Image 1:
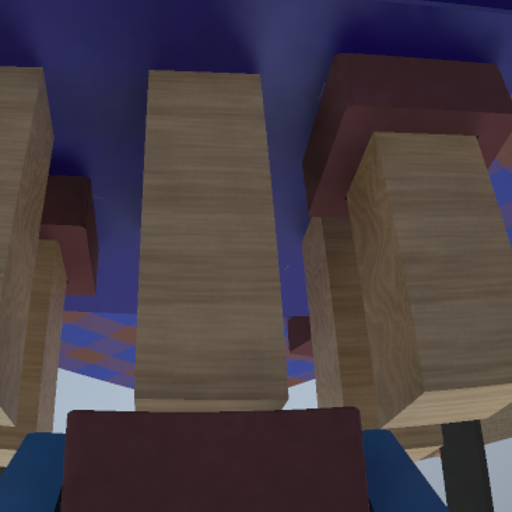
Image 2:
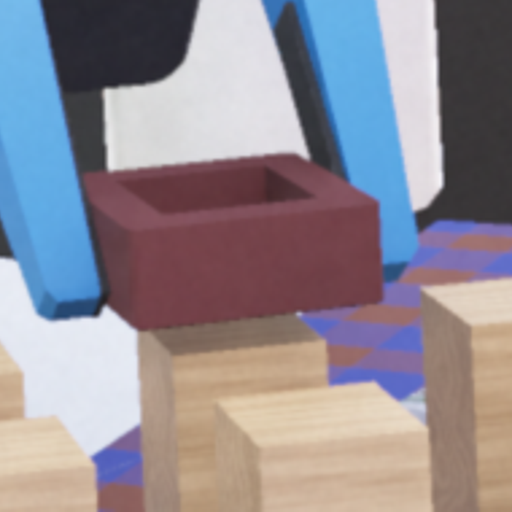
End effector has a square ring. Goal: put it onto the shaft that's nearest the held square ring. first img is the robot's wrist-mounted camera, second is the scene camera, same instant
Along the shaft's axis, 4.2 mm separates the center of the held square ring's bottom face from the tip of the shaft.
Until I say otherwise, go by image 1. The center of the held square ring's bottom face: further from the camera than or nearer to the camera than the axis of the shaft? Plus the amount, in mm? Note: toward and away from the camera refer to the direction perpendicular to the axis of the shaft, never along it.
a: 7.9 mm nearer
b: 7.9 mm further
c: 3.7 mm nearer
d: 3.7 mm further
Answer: c

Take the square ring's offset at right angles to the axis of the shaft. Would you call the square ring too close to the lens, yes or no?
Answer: Yes

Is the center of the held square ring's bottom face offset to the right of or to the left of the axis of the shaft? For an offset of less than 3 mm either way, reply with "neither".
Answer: neither

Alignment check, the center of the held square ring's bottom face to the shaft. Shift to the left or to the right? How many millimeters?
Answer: Left, 0.5 mm

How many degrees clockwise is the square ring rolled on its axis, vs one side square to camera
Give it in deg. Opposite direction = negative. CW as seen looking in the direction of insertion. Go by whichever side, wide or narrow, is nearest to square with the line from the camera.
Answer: 2

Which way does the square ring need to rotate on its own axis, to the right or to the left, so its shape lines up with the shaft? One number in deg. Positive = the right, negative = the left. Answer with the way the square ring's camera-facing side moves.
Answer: 3

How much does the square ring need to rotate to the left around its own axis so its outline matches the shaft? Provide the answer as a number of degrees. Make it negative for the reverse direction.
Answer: -3
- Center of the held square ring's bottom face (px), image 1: (210, 443)
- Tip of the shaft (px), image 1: (206, 419)
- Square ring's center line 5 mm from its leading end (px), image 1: (210, 481)
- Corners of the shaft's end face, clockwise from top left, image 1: (134, 398), (288, 399), (264, 434), (136, 434)
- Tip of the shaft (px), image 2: (228, 328)
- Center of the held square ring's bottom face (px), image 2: (219, 286)
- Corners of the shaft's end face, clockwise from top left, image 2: (134, 316), (281, 301), (326, 340), (172, 356)
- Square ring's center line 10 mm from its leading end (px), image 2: (215, 205)
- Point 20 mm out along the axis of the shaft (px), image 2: (220, 165)
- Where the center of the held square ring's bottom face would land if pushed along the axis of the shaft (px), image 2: (221, 320)
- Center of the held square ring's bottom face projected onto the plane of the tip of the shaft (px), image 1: (209, 412)
